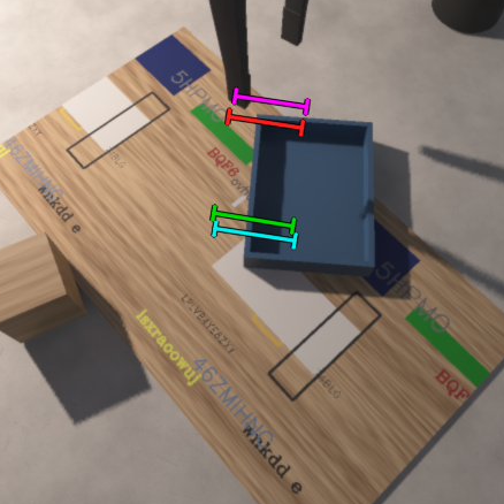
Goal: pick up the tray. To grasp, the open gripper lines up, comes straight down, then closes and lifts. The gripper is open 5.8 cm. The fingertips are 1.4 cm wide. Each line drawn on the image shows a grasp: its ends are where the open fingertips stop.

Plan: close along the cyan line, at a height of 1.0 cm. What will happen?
It's held firmly, and lifts cleanly.
